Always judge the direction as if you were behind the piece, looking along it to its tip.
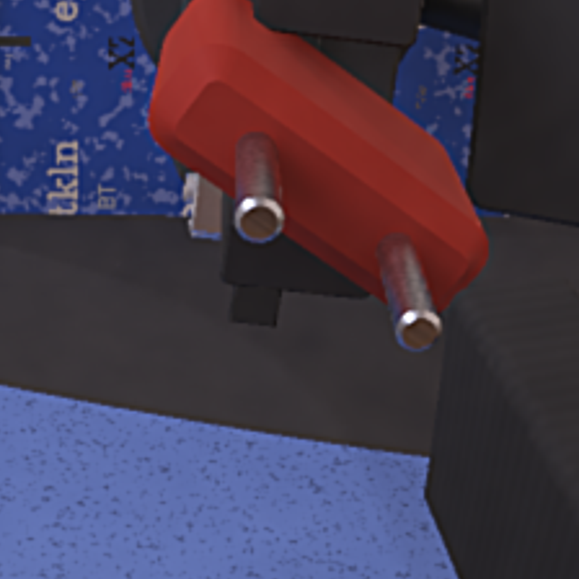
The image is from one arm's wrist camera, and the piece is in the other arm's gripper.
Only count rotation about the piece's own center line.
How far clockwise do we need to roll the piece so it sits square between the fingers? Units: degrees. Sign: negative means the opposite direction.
30
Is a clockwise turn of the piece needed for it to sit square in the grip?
Yes
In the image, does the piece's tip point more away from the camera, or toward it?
Toward
